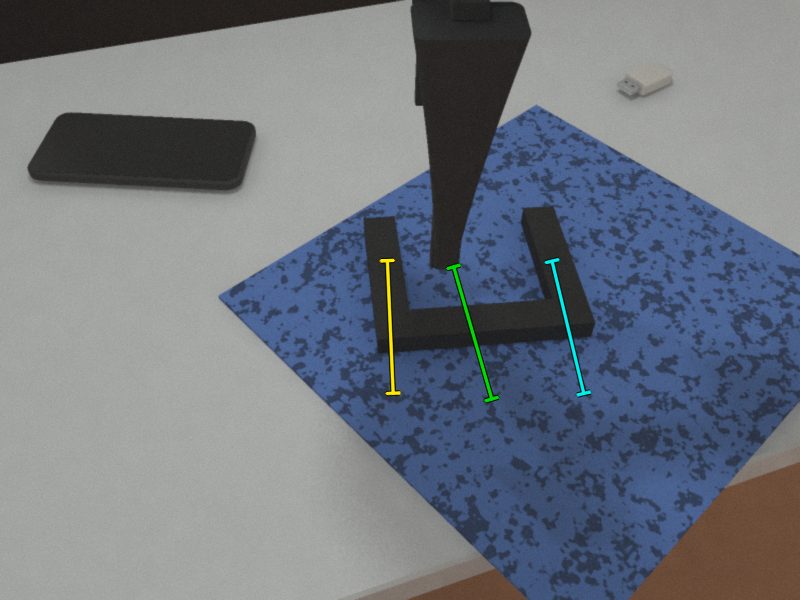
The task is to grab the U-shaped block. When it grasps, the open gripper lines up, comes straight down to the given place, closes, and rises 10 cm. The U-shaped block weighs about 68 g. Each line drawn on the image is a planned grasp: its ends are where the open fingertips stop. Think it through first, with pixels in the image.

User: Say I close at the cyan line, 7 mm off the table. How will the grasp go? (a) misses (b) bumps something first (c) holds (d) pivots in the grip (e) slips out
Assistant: Open fingertips: (552, 261) and (583, 393)
Way in: a finger hits the U-shaped block at (561, 253).
Answer: b
